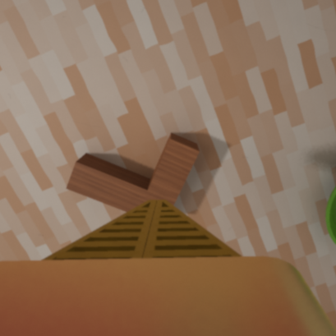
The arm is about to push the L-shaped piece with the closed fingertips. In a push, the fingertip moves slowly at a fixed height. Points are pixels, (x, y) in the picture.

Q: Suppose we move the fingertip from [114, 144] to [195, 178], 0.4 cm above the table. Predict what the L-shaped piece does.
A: It slides, and turns clockwise by about 40° (seen from above).
